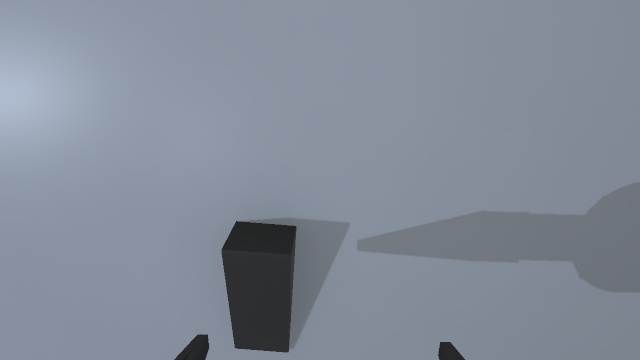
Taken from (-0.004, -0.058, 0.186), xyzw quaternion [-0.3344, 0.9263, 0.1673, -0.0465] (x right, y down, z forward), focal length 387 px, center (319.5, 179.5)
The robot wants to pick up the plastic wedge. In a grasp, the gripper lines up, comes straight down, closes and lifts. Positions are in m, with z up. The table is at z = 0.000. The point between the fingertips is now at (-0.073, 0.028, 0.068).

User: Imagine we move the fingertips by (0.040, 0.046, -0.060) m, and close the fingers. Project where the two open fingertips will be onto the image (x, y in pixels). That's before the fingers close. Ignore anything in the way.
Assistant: (133, 273) and (296, 278)

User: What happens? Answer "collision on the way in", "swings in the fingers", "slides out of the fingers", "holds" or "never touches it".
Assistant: holds

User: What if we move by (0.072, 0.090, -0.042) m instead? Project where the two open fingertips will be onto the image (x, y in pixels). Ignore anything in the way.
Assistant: (19, 314) and (190, 319)

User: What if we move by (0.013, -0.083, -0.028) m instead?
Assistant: (321, 142) and (551, 147)
